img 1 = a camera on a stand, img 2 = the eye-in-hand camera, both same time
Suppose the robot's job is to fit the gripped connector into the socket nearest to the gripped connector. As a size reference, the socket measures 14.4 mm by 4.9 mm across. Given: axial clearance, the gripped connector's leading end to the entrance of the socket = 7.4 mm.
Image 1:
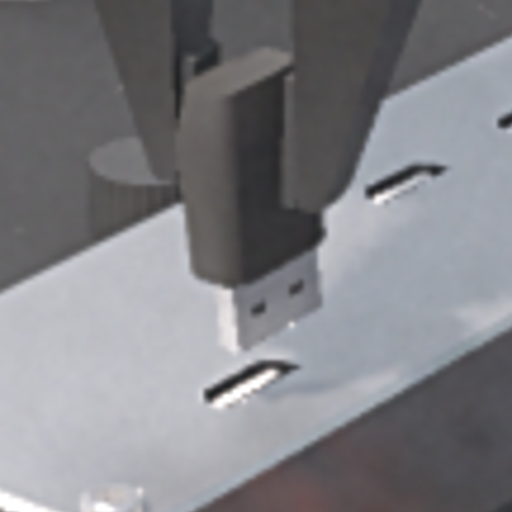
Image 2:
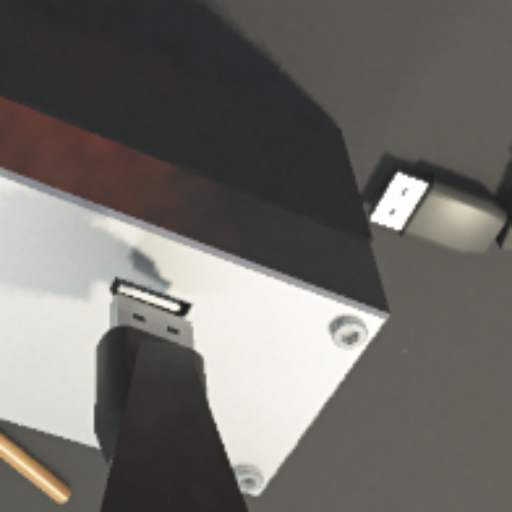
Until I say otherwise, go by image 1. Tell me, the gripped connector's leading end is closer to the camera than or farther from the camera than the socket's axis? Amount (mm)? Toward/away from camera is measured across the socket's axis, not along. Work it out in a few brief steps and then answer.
Image 1: tip at (266, 326), socket at (246, 381)
Image 2: tip at (148, 315), socket at (149, 300)
Let g be the gap along the axis, d the offset away from image 1's camera, and s the offset to the right in image 1
s ≈ 2.2 mm
In image 1 it looks 6.3 mm out along the axis: 0.9 g + 0.43 d = 6.3
In image 2 it looks 0.1 mm across the axis (right is positive): -0.95 d - 0.31 s = 0.1
Solving: g = 7.4 mm, d = -0.8 mm
=> 0.8 mm closer
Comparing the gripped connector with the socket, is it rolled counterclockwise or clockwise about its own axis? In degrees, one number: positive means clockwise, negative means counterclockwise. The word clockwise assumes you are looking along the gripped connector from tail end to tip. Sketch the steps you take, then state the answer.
Across its tip, its midline runs from (224, 350) to (308, 303)
Matched to the socket, that would run from (230, 352) to (303, 301)
So it's rolled about 6° clockwise
=> +6
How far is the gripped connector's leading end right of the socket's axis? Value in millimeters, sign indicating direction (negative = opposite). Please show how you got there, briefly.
Tip at (266, 326), socket at (246, 381)
Gap along the axis ≈ 7.4 mm
Pushed straight in, it lands at (266, 385)
Its miss has a component of 19.2 px right
Scale that way ≈ 8.69 px/mm
Offset = 19.2 / 8.69 = 2.2 mm
=> +2.2
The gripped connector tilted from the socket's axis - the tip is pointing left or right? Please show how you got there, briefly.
Tip at (266, 326)
30 mm back along its center line: (241, 89)
If it were straight, that would be at (270, 84)
The difference has a component of 29.0 px left
At about 8.91 px/mm, that's 29.0 / 8.91 = 3.3 mm
Its tail end leans asin(3.3 / 30) = 6° that way, so its tip points right
=> right
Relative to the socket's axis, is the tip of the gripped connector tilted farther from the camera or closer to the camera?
farther
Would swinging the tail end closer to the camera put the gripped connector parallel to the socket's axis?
no
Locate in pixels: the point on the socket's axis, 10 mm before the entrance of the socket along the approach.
(247, 302)
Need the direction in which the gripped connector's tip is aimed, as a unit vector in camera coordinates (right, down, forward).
[0.13, 0.93, 0.35]
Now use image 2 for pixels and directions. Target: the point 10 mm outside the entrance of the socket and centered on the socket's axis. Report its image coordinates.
(146, 336)
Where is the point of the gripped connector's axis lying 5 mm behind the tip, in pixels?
(149, 336)
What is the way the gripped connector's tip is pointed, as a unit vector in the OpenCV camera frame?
[-0.07, -0.70, 0.71]
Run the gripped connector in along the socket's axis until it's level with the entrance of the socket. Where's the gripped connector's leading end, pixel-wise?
(150, 289)
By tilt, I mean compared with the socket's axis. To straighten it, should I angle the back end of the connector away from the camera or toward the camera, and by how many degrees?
Toward the camera, 5 degrees
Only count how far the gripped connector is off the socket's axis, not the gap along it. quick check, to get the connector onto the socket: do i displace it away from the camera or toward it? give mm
away from the camera, 2.4 mm
